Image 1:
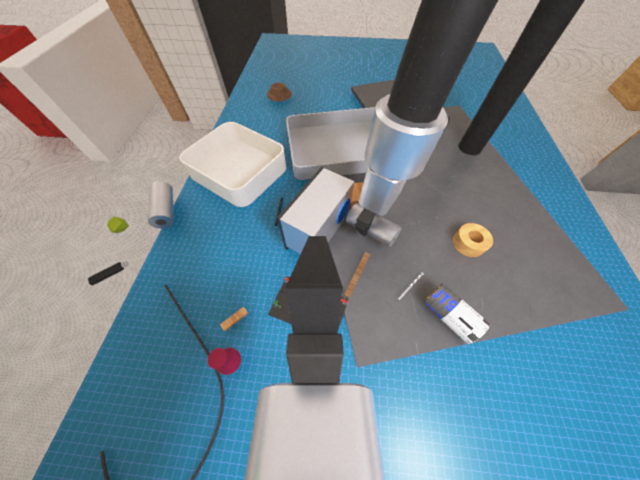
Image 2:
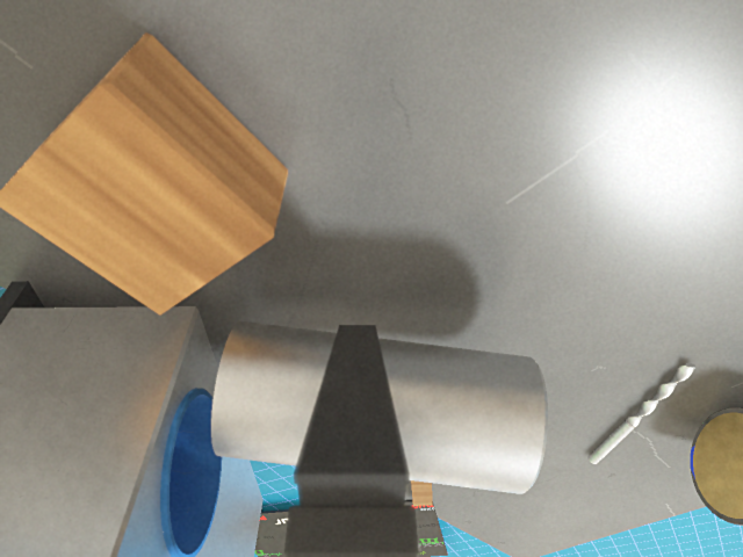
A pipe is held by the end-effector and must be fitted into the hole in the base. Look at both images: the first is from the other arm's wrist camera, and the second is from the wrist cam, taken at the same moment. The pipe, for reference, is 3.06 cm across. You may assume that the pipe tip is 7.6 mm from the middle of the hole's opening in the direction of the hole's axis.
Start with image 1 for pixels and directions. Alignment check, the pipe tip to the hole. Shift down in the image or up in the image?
down

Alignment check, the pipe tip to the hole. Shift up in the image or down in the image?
down

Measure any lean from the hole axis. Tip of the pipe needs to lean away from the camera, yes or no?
No

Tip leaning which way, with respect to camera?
Away from the camera.

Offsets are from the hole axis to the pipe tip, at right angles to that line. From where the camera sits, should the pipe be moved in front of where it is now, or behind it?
in front

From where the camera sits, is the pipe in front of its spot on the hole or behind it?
behind

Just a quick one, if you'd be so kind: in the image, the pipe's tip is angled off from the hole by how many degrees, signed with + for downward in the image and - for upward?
-3°
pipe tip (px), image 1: (352, 213)
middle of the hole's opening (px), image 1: (344, 211)
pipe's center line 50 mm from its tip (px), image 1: (383, 230)
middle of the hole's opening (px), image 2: (198, 471)
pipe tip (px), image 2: (231, 387)
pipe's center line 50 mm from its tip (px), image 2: (447, 414)
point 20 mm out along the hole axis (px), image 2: (285, 471)
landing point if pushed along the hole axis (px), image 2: (199, 387)
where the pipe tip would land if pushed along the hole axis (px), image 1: (347, 211)
